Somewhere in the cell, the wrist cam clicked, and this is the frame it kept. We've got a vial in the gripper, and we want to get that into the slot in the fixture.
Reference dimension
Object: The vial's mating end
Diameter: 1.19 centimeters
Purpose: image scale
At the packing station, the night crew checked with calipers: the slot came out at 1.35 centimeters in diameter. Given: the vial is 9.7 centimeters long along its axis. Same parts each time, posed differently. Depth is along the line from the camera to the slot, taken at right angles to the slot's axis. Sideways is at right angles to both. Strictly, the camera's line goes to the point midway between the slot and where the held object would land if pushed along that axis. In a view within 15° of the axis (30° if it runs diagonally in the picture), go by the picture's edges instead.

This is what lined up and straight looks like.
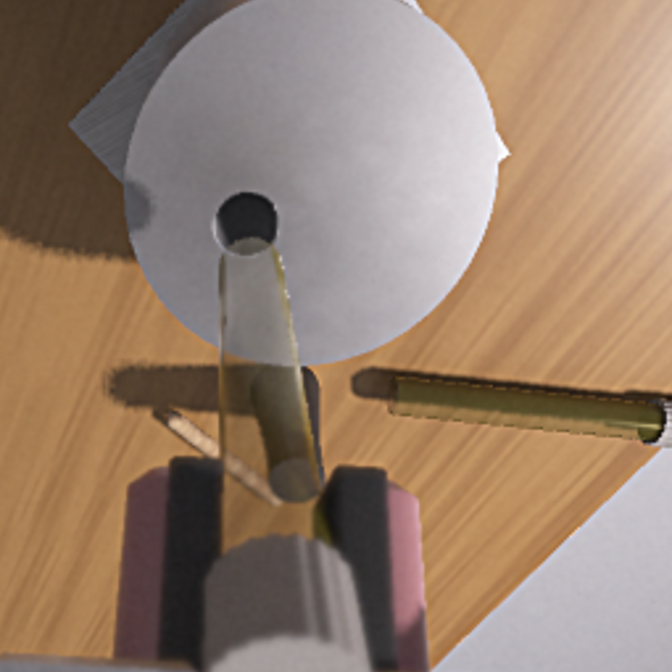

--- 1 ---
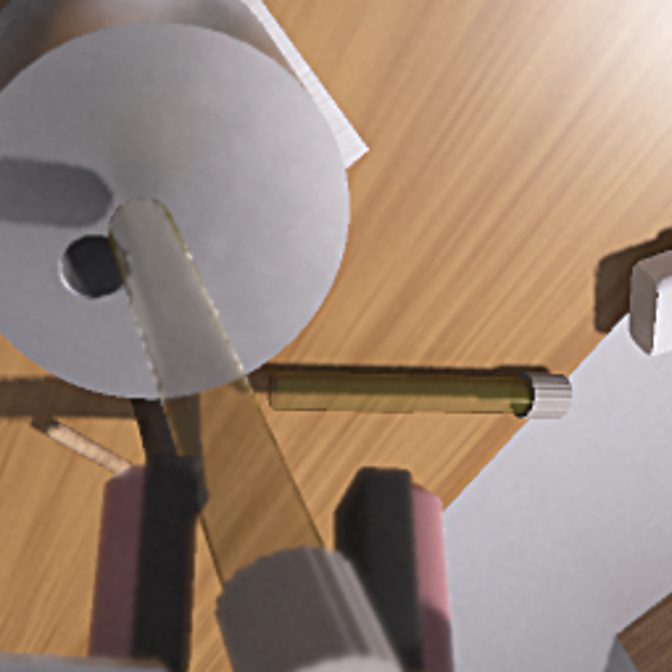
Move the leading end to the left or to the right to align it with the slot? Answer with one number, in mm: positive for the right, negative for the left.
-9
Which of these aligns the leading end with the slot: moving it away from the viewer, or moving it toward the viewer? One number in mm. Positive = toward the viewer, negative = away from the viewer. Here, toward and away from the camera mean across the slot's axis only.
-12
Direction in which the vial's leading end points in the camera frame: [-0.23, -0.69, 0.69]

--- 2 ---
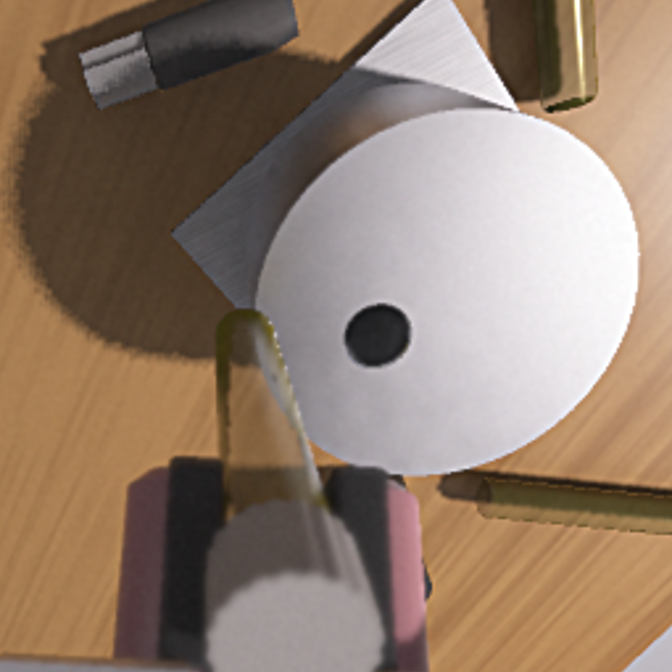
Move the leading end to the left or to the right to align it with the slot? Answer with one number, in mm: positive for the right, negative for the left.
25
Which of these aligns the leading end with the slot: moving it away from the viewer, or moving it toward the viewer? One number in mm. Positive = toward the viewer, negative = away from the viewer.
-12
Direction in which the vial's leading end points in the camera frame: [0.01, -0.45, 0.89]

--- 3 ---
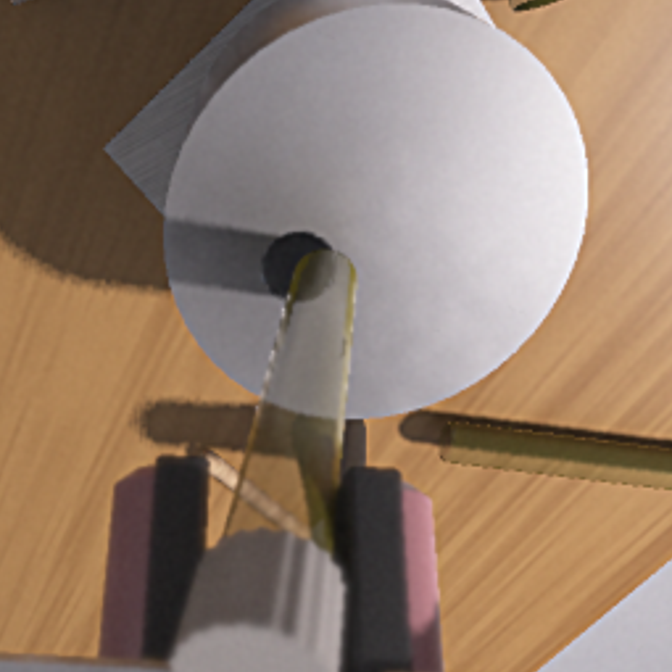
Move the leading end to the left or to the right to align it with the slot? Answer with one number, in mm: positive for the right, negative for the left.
-5
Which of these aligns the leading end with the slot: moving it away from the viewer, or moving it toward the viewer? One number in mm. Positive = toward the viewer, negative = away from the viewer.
2
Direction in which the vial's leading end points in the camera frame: [0.20, -0.58, 0.79]
